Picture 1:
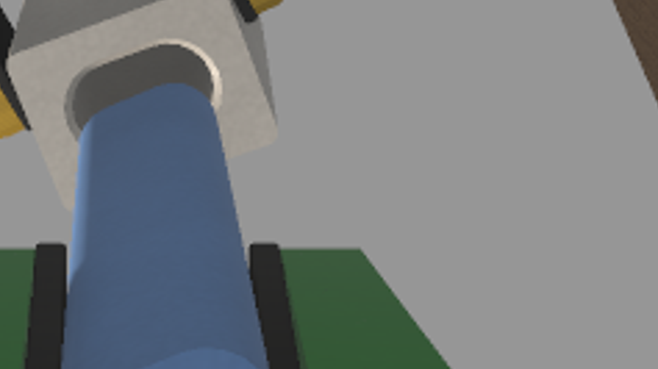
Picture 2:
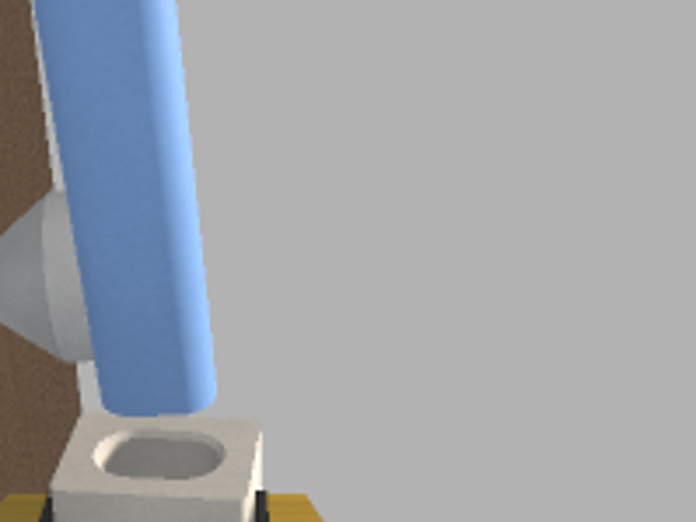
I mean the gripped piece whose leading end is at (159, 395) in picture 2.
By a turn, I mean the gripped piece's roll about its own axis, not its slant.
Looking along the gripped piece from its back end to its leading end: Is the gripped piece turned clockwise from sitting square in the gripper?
No
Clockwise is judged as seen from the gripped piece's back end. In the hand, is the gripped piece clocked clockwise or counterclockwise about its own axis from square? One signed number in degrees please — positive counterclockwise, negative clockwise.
23
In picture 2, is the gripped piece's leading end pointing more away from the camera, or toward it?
Away
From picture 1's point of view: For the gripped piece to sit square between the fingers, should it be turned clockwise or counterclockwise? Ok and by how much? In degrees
23 deg clockwise
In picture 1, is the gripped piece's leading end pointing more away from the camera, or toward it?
Away
